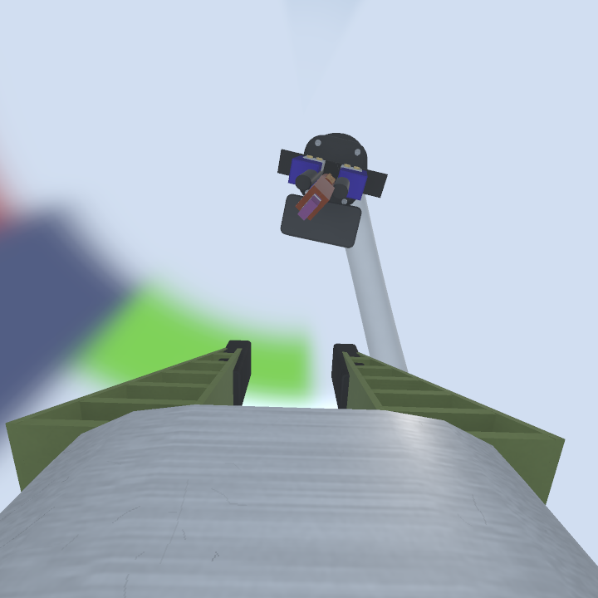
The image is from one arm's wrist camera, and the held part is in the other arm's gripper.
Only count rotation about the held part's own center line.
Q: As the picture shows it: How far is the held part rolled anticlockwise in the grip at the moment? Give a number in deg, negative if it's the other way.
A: -30.1

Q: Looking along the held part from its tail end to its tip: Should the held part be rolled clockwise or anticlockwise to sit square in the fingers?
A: Clockwise

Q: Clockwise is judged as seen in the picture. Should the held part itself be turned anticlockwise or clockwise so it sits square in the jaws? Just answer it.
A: Anticlockwise

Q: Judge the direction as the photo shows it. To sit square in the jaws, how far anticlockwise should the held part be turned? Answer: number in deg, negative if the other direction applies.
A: 30.1

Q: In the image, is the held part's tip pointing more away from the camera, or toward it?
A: Toward
